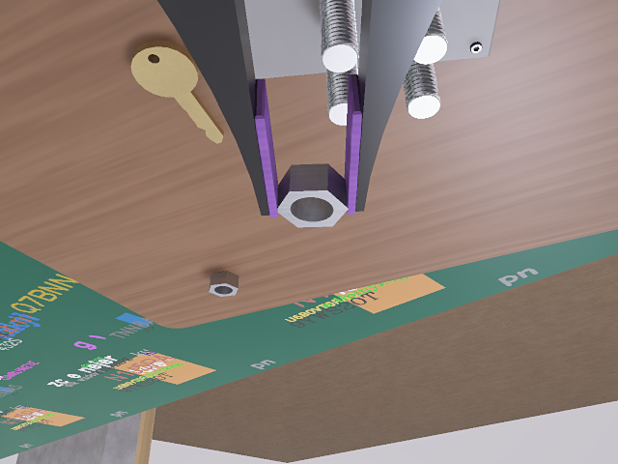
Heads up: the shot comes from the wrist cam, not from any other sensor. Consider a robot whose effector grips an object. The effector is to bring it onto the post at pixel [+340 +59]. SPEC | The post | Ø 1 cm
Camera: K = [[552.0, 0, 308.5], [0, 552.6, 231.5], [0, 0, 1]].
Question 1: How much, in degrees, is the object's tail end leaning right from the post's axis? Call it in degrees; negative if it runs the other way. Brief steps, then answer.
Leading end at (313, 183)
10 mm back along its center line: (311, 214)
If it were straight, that would be at (313, 214)
The difference has a component of 2.2 px left
At about 3.98 px/mm, that's 2.2 / 3.98 = 0.6 mm
Its tail end leans asin(0.6 / 10) = 3° that way, so its leading end points right
=> -3
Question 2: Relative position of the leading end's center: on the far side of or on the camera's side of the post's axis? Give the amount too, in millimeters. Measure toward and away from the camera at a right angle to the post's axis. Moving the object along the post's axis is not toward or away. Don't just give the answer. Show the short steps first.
Leading end at (313, 183), post at (340, 59)
Gap along the axis ≈ 27.8 mm
Pushed straight on, it lands at (311, 105)
Its miss has a component of 45.1 px away from the camera
Scale that way ≈ 2.77 px/mm
Offset = 45.1 / 2.77 = 16.3 mm
=> far side, 16.3 mm
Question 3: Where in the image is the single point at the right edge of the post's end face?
(358, 58)
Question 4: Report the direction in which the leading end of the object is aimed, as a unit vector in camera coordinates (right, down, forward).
[0.04, -0.85, 0.53]
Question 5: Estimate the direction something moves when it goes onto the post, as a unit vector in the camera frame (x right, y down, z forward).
[-0.01, -0.85, 0.53]
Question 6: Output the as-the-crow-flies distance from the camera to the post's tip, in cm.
15.2 cm
